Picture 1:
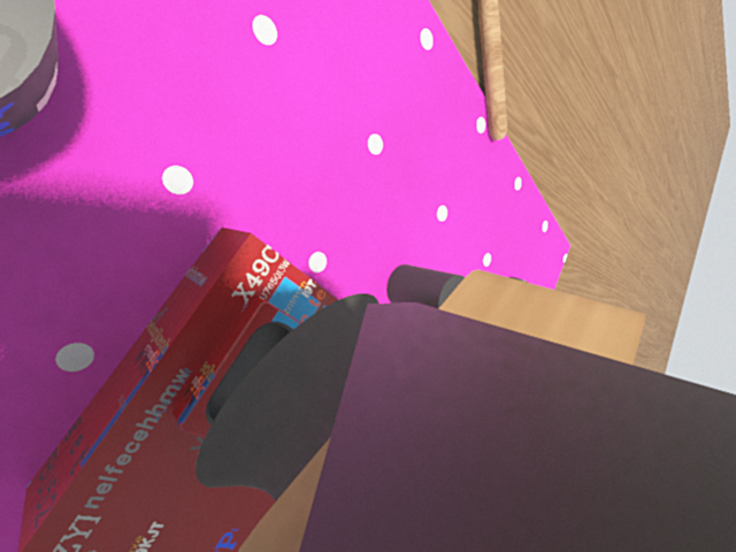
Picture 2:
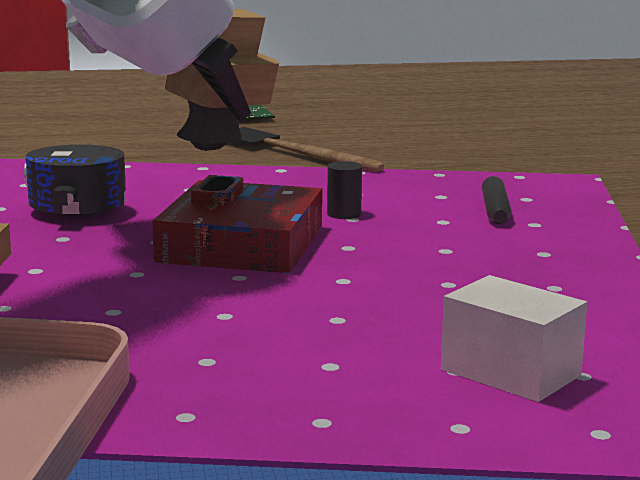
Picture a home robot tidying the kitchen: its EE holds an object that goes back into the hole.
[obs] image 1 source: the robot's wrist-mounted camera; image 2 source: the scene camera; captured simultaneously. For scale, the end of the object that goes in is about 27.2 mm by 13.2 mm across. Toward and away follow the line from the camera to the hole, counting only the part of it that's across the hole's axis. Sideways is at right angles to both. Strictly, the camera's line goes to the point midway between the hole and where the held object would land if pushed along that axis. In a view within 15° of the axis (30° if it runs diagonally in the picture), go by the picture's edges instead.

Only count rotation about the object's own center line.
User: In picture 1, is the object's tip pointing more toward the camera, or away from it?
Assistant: Away

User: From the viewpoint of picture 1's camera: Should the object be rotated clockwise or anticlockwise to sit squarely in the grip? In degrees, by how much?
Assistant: 16.7 degrees clockwise
